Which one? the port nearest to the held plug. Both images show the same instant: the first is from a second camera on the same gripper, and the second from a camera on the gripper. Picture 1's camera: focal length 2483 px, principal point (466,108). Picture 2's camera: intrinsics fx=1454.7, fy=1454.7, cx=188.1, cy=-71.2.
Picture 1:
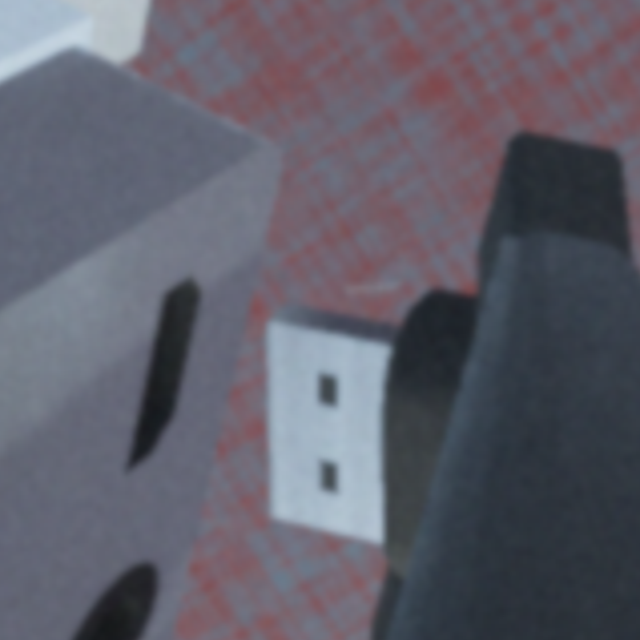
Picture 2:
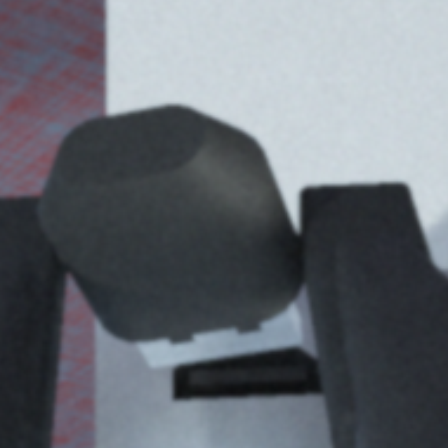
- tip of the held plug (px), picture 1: (282,403)
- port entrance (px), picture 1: (166,369)
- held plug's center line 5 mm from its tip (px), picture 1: (354,419)
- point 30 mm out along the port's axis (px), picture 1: (566,592)
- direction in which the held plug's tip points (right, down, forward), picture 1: [-0.92, -0.16, 0.35]
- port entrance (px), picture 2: (247,372)
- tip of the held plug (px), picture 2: (225,335)
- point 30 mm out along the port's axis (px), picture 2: (253,221)
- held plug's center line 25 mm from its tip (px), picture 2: (148,179)
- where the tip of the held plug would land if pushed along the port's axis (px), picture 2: (225,372)
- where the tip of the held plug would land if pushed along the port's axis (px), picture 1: (172,343)
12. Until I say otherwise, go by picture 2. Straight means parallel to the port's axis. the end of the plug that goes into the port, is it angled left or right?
right
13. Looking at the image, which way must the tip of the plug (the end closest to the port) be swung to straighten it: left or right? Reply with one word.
left
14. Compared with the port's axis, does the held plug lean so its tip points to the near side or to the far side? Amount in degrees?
near side, 5°
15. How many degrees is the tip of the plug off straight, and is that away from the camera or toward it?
5°, toward the camera
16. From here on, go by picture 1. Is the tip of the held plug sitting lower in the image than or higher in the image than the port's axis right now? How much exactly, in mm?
higher, 2 mm
